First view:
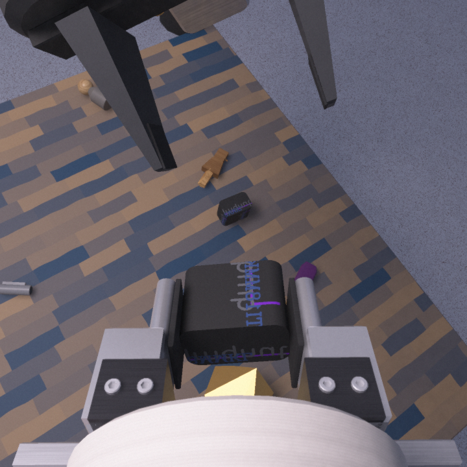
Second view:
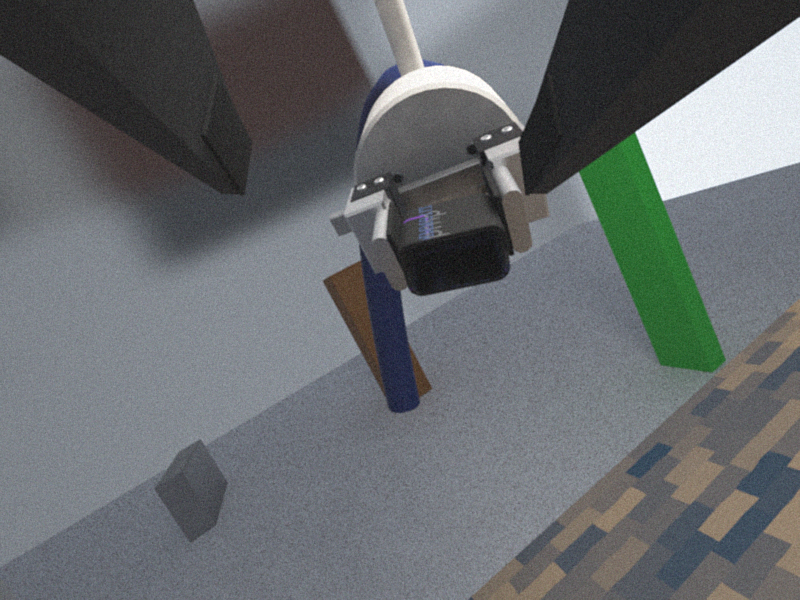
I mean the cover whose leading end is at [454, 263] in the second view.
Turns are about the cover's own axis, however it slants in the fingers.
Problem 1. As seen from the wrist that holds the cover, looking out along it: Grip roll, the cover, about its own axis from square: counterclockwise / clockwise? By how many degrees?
Counterclockwise, 6.3°
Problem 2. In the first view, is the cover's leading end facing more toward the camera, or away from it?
Away
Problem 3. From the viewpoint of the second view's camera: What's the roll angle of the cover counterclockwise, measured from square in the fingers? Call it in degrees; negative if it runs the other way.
-6.3
